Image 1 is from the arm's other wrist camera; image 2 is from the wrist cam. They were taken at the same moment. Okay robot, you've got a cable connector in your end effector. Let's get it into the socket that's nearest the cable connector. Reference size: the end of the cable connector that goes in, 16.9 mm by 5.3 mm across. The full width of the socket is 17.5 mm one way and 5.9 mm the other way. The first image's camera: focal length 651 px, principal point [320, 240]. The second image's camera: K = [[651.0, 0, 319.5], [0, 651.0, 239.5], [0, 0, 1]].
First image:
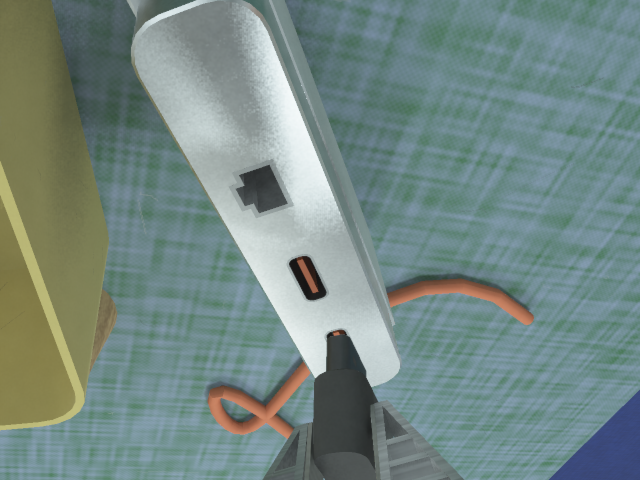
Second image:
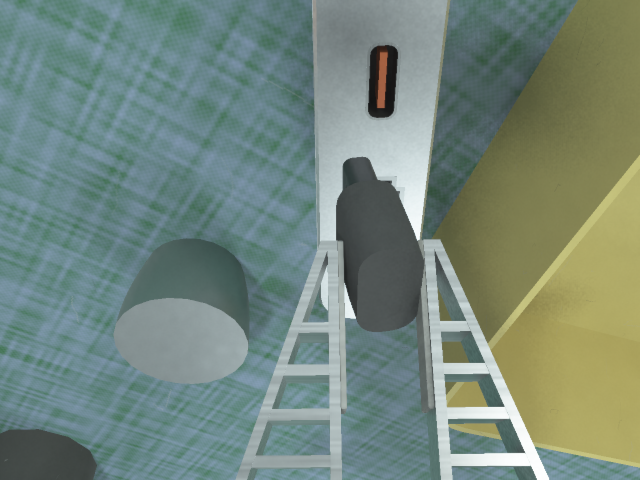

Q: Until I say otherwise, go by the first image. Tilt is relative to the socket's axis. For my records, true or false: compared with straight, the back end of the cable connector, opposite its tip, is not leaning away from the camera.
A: False
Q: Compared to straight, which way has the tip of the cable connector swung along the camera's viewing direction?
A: Toward the camera
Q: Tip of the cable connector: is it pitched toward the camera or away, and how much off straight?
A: Toward, 3°
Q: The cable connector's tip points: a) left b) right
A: b
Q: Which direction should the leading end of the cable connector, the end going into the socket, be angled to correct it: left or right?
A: left
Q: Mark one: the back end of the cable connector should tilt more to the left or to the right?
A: right
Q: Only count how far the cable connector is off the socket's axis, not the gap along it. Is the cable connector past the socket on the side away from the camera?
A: No
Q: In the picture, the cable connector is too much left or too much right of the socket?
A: Too much right
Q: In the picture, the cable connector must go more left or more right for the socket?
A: More left
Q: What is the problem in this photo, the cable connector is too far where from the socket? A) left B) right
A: B
